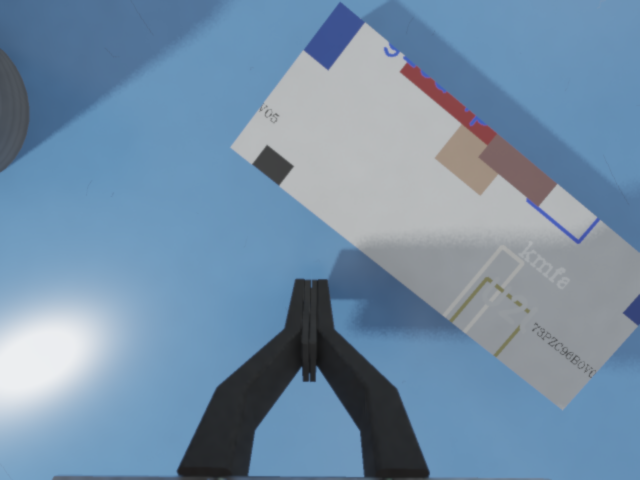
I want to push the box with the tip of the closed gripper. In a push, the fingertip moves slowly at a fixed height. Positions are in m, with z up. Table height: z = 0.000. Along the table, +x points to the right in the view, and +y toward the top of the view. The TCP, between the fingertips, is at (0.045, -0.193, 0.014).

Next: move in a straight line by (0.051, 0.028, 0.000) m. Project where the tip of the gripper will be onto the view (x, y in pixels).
(434, 232)

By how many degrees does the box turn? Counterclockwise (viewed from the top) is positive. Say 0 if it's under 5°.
0

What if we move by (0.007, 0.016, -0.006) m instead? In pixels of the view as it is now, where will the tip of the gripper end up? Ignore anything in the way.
(327, 257)

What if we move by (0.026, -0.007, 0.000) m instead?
(373, 313)
